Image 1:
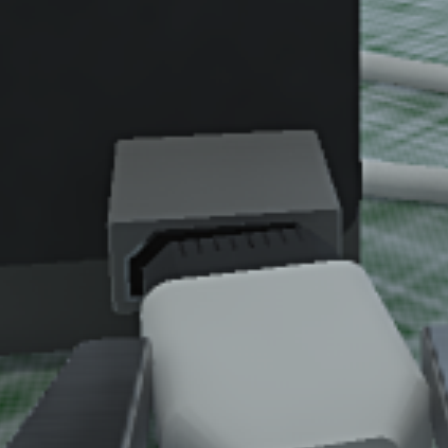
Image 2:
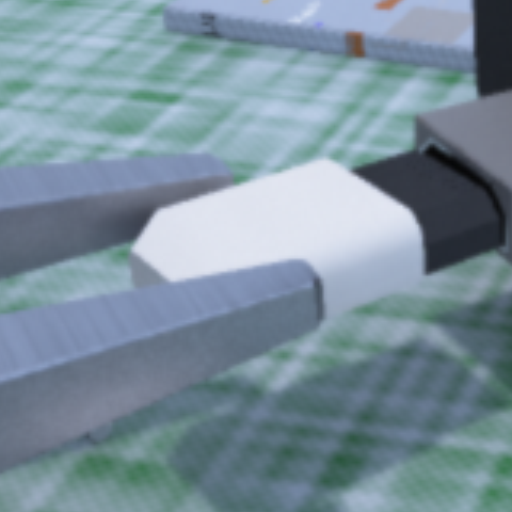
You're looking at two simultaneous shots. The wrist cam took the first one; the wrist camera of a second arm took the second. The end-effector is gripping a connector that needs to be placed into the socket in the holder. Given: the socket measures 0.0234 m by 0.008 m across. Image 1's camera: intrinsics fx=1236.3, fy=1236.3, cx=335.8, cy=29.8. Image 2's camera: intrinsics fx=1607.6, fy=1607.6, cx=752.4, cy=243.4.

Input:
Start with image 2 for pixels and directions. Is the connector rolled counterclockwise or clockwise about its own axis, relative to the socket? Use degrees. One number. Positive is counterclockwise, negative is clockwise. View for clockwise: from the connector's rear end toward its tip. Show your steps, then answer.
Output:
Across its tip, its midline runs from (450, 168) to (452, 216)
Matched to the socket, that would run from (450, 168) to (452, 216)
So it's rolled about 0°
Answer: 0
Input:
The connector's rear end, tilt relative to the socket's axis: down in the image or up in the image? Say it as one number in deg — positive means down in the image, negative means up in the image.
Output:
+3
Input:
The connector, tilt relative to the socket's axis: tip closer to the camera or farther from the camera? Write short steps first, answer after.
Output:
If it were straight, the connector would be seen about 65° from end-on
It's seen about 60° from end-on
Its rear end leans 65 - 60 = 5° closer to the camera, so its tip points farther from the camera
Answer: farther
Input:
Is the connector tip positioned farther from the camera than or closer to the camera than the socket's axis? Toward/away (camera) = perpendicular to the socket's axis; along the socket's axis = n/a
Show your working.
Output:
Image 2: tip at (451, 192), socket at (461, 189)
Image 1: tip at (239, 262), socket at (227, 260)
Let g be the gap along the axis, d the offset away from image 2's camera, and s the offset downward in image 2
s ≈ 0.0 mm
In image 2 it looks 1.5 mm out along the axis: 0.91 g + 0.42 d = 1.5
In image 1 it looks 1.4 mm across the axis (right is positive): -0.89 d + 0.46 s = 1.4
Solving: g = 2.4 mm, d = -1.6 mm
Answer: closer
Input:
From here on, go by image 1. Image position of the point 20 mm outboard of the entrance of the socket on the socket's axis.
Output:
(235, 346)
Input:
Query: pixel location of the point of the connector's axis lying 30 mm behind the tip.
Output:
(288, 401)
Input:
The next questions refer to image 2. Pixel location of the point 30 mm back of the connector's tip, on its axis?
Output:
(252, 260)
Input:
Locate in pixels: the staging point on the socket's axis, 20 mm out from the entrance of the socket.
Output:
(328, 226)
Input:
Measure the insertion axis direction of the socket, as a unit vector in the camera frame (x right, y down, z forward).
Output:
[0.78, -0.27, 0.56]
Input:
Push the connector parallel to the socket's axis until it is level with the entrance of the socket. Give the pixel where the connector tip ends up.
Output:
(466, 187)
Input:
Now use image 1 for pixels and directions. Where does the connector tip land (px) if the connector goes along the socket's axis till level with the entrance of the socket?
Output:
(238, 253)
